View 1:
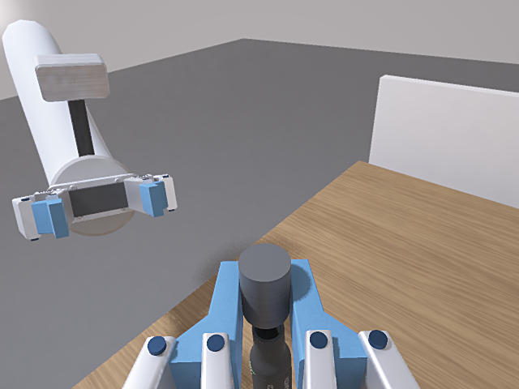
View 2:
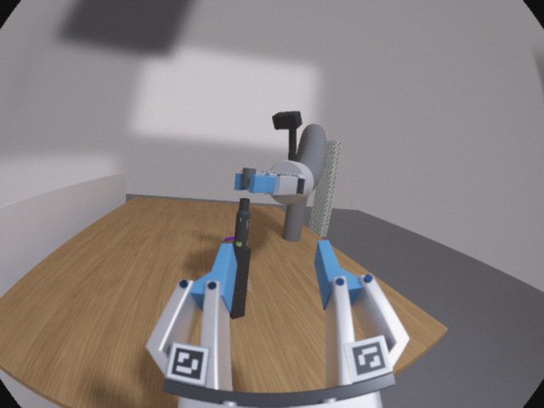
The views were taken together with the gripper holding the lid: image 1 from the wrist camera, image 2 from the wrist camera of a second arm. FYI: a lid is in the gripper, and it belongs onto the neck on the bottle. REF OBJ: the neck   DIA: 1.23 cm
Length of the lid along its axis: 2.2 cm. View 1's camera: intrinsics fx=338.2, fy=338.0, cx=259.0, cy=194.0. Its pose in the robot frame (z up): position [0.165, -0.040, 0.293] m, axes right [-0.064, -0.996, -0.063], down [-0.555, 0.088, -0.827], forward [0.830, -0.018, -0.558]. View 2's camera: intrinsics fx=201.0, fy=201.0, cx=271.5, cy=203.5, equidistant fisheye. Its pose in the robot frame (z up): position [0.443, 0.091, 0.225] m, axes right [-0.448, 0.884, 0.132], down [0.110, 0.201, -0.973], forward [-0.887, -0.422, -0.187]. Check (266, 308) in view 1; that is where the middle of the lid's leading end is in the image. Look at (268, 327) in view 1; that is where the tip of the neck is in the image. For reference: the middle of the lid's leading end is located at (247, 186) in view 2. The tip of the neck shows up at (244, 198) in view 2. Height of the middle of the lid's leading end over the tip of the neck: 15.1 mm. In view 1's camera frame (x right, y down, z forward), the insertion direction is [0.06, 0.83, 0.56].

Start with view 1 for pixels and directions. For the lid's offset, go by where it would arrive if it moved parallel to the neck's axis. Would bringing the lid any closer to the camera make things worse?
Yes
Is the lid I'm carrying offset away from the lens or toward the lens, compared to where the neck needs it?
It's offset toward the lens.
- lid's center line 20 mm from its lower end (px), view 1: (264, 267)
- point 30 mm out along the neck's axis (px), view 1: (263, 271)
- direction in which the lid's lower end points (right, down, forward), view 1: [0.03, 0.83, 0.56]
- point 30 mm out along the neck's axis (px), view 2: (247, 174)
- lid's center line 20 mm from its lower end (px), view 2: (249, 170)
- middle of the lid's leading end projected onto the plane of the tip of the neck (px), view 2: (246, 198)
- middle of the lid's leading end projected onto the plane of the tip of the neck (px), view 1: (268, 334)
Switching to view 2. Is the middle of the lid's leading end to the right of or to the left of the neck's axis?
right
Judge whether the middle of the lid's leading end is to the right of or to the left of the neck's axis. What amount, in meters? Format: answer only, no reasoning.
right, 0.0019 m
